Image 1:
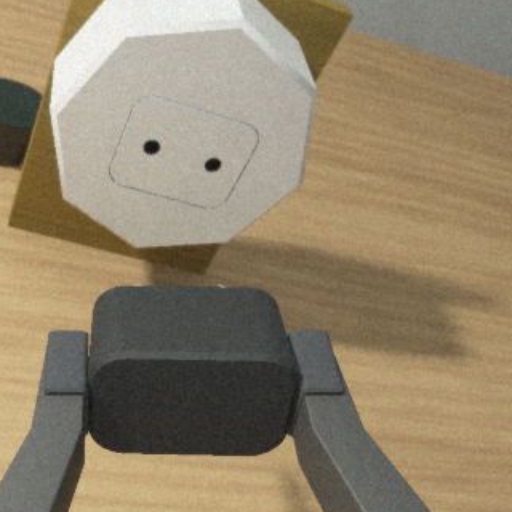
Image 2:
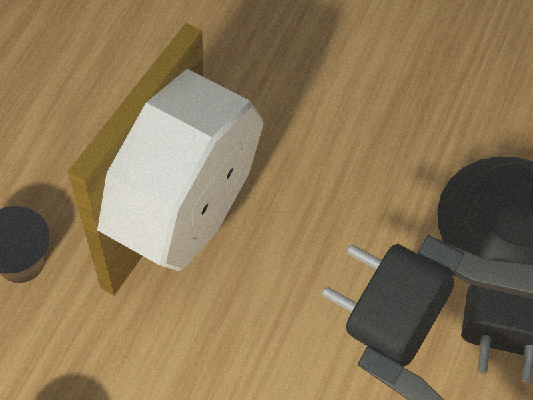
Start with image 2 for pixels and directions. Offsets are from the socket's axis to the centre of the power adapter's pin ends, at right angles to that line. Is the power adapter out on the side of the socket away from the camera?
No
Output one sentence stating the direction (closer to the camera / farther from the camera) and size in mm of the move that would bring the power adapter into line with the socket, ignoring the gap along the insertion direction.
Move it 2.0 mm farther from the camera.
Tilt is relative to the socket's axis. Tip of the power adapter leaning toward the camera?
No
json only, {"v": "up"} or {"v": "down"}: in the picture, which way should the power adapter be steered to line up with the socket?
{"v": "up"}
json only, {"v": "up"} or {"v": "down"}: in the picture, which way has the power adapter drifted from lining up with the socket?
{"v": "down"}
